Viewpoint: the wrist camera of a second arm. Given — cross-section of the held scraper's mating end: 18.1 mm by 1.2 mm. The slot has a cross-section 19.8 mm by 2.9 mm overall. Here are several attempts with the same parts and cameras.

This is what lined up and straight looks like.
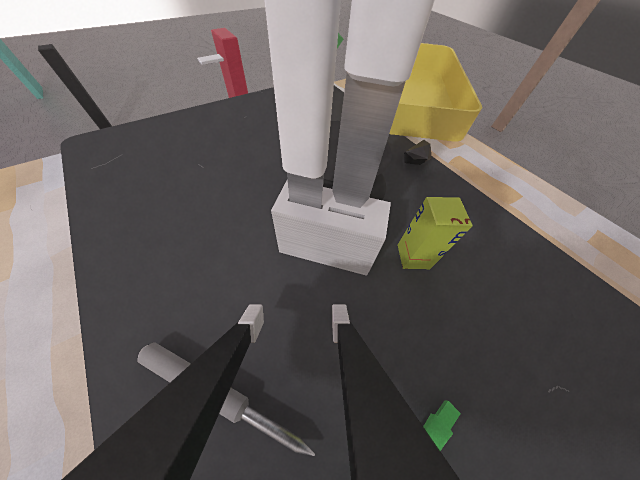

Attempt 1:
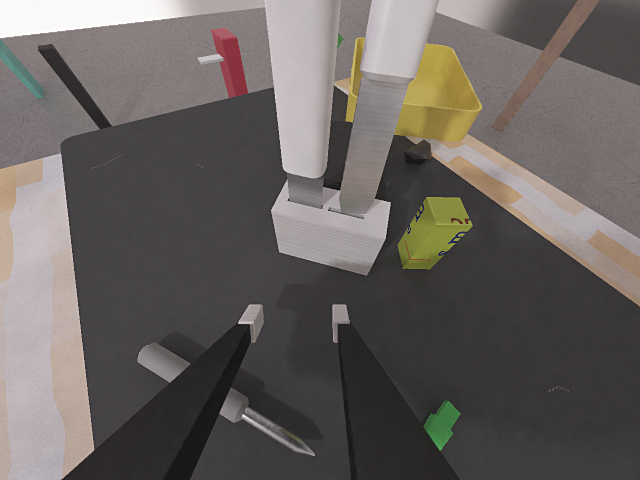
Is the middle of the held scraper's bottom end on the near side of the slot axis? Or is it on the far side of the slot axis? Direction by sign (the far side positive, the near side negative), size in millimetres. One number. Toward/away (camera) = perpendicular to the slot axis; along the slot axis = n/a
-1

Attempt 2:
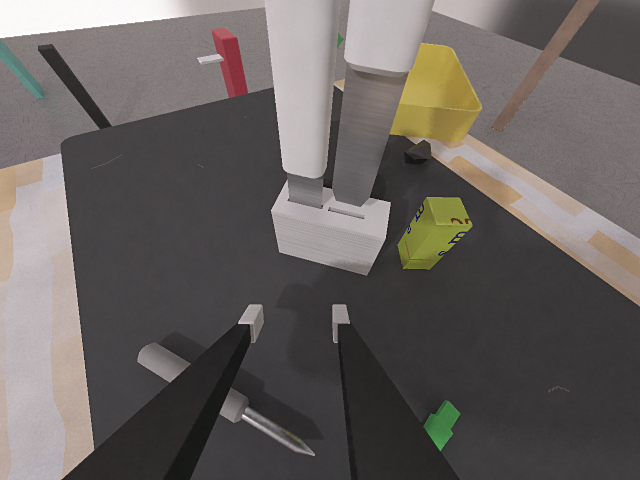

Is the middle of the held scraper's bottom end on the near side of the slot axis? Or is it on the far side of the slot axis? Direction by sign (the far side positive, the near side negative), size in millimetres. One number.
-2

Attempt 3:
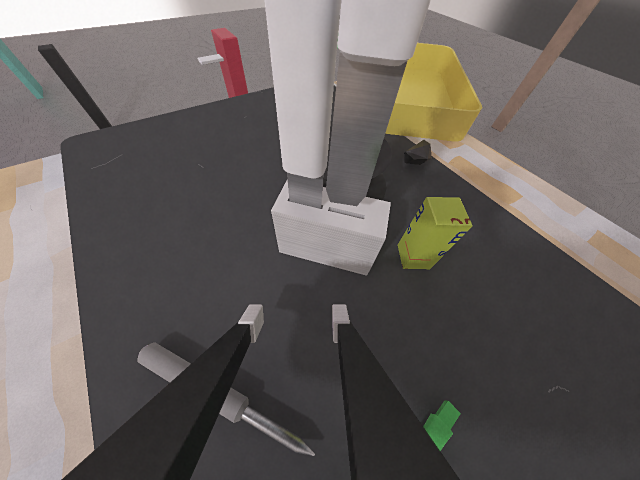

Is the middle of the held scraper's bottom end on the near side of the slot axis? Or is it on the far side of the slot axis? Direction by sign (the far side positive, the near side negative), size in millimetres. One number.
-6

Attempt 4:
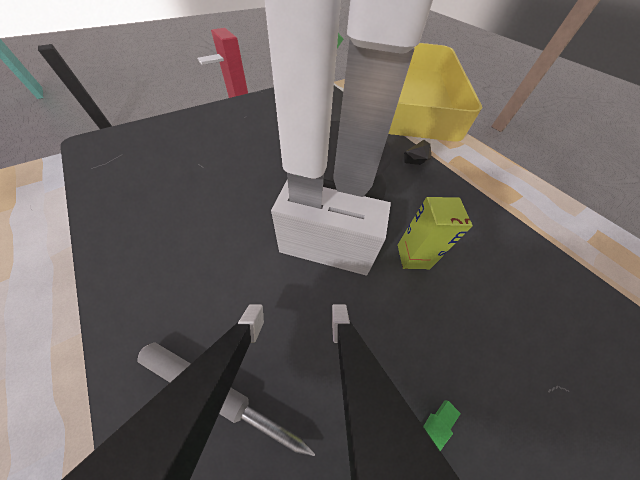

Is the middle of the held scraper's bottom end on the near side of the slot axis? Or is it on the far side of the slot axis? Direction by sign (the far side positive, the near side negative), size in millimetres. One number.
0

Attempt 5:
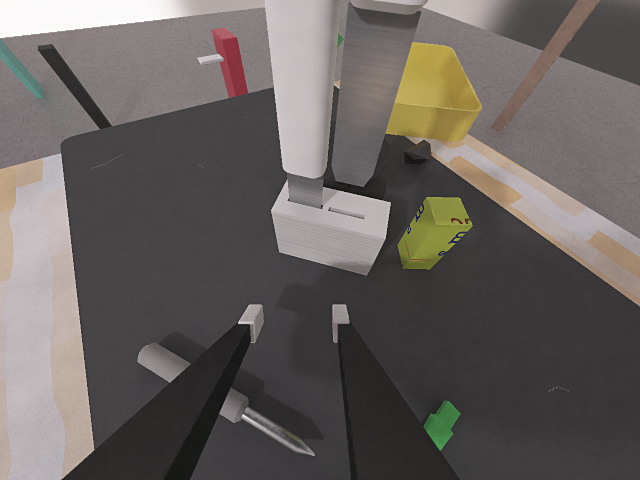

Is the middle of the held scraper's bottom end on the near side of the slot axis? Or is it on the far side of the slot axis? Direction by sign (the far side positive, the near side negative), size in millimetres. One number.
-1

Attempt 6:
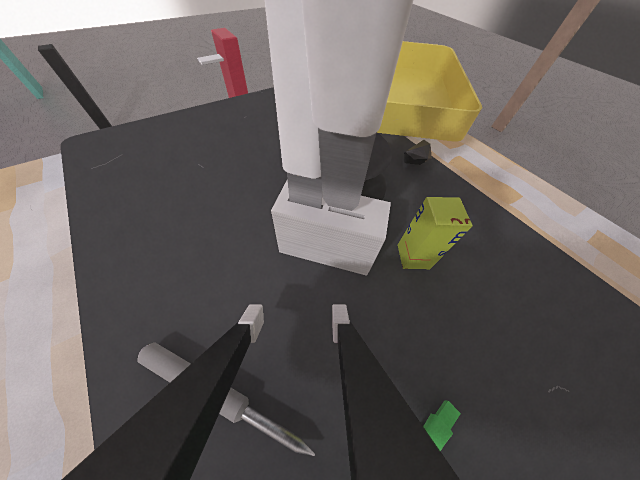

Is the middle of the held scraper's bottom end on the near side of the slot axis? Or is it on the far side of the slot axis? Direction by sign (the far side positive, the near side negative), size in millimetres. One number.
0

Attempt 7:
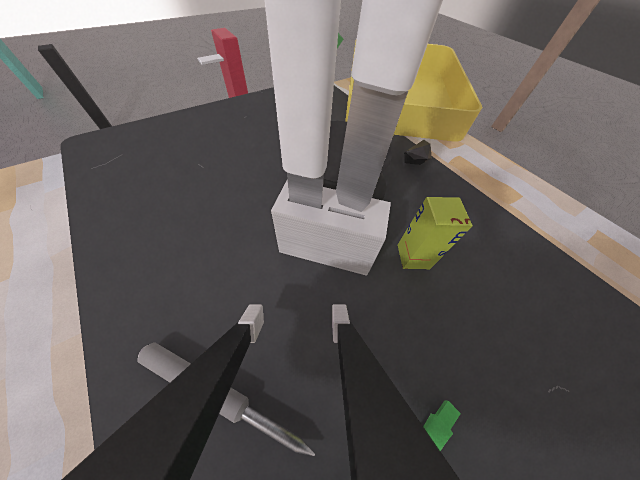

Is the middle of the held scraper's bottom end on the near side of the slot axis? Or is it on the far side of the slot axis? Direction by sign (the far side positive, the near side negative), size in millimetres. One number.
+2
